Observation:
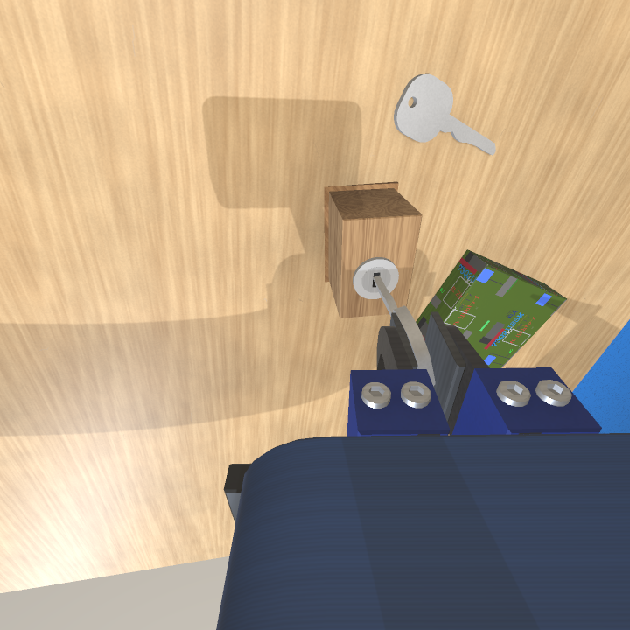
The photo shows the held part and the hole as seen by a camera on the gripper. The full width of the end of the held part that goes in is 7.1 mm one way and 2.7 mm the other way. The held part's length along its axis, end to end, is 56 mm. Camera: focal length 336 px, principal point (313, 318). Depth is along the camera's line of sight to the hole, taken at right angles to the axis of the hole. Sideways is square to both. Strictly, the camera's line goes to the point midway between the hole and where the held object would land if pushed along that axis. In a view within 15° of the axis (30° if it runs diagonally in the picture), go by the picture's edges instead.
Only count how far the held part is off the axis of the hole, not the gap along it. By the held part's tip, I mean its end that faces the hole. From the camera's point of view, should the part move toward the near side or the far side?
Toward the far side.
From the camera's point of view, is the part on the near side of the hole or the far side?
The near side.
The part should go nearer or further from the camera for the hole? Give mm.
Further, 4.3 mm.
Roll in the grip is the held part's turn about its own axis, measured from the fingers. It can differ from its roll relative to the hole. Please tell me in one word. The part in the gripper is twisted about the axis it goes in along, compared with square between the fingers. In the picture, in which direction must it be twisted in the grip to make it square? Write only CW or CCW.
CW
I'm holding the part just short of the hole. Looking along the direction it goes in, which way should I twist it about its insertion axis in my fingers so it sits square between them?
Clockwise
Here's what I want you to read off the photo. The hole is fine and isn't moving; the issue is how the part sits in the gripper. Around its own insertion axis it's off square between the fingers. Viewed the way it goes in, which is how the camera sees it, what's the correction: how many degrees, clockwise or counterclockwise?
18 degrees clockwise
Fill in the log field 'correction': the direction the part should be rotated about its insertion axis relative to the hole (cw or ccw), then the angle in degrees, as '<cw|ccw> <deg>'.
cw 18
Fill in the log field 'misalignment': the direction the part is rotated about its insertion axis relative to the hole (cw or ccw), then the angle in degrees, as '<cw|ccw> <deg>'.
ccw 18
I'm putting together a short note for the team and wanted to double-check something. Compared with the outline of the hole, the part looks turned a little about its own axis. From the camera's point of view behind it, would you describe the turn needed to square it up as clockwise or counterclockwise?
Clockwise
